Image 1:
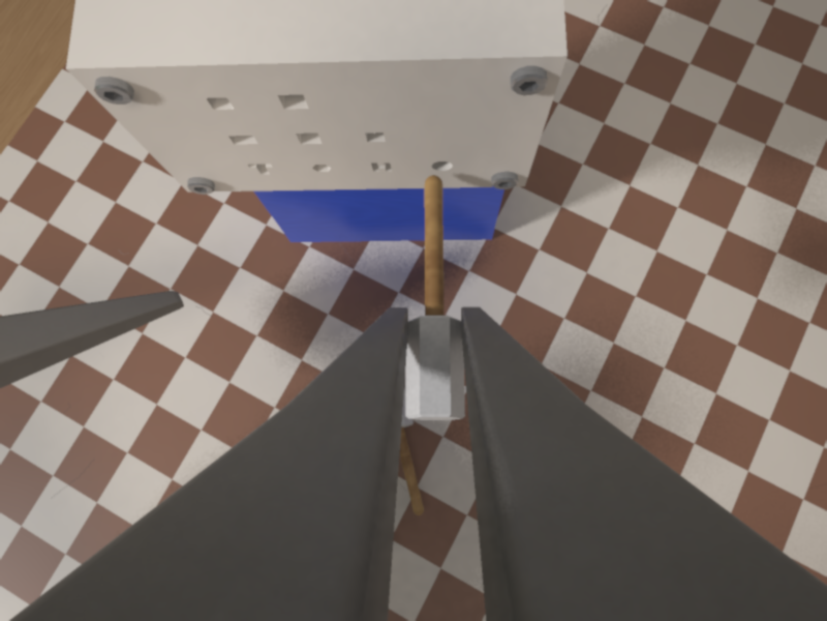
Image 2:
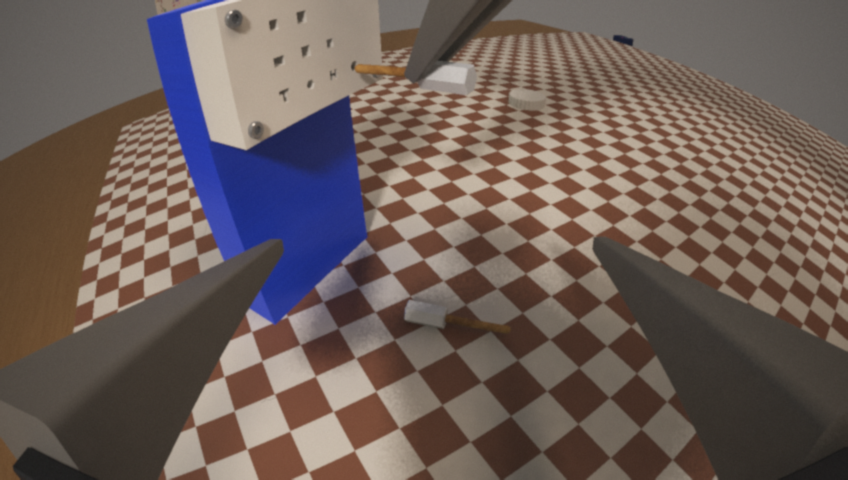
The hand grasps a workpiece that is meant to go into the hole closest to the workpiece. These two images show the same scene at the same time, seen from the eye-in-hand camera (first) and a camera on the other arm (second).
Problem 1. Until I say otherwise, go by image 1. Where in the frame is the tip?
[433, 176]

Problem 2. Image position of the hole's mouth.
[441, 166]

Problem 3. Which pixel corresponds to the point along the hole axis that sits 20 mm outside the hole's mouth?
[442, 249]

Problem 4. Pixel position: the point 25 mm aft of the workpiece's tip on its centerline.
[434, 281]

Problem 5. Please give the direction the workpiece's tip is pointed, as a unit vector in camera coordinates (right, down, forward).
[0.00, -0.97, 0.24]

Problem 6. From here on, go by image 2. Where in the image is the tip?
[355, 68]

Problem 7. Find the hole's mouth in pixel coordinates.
[354, 66]

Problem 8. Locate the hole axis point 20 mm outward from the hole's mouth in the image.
[391, 69]

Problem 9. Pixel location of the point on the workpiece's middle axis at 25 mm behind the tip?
[403, 72]

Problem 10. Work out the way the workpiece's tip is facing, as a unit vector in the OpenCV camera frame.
[-0.86, -0.28, 0.42]

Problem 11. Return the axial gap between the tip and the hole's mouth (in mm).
2.2

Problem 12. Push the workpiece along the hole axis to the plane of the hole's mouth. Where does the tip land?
[351, 68]

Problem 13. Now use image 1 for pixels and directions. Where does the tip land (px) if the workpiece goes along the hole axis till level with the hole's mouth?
[433, 167]

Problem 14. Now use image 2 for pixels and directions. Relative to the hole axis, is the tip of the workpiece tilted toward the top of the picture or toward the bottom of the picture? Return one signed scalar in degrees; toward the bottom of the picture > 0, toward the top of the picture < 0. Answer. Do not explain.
1.4

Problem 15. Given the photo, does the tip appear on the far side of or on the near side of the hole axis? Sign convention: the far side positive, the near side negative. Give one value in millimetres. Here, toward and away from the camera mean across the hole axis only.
-1.7

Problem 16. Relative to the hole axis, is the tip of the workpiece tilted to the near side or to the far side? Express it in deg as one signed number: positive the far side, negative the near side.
0.4

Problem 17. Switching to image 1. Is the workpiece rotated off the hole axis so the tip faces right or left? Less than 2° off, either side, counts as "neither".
neither
